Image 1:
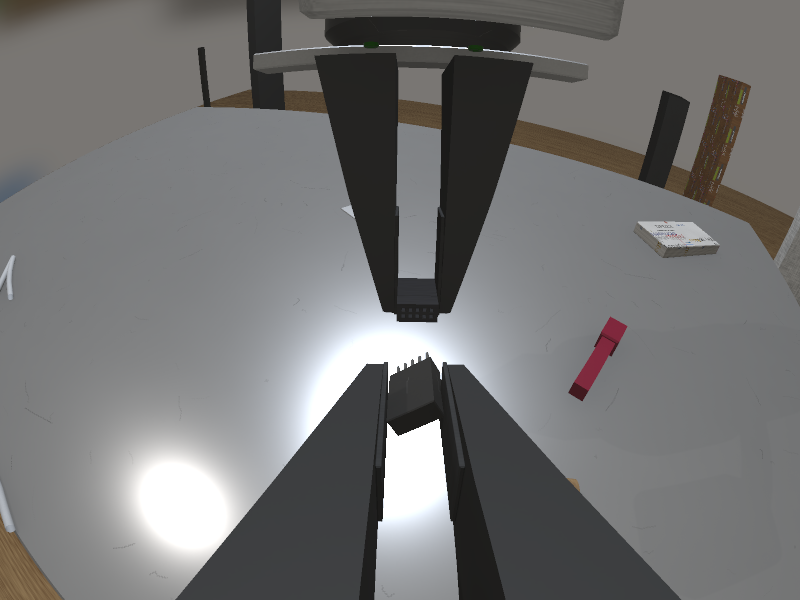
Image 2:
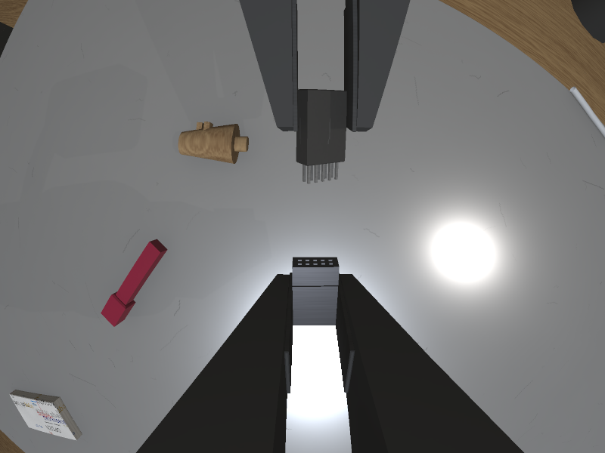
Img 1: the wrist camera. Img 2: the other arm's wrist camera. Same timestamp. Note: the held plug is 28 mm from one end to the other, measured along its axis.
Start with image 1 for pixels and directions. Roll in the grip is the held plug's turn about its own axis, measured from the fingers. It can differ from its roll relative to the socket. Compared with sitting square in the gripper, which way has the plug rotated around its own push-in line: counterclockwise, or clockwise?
It has rotated counterclockwise, by 31 degrees.
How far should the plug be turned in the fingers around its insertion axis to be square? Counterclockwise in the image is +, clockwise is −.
-31°
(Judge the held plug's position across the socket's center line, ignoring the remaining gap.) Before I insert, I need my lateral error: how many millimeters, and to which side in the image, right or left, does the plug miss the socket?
1.6 mm, left
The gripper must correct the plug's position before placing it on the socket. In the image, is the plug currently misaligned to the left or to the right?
To the left
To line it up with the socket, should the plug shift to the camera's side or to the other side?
the camera's side
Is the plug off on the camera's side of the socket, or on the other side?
the other side
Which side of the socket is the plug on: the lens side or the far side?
the far side
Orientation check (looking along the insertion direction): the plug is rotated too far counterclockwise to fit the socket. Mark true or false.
True
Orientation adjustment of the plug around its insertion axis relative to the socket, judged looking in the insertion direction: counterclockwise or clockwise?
clockwise
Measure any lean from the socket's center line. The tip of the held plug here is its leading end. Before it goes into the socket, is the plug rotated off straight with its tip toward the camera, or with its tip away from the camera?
It's rotated with its tip away from the camera.
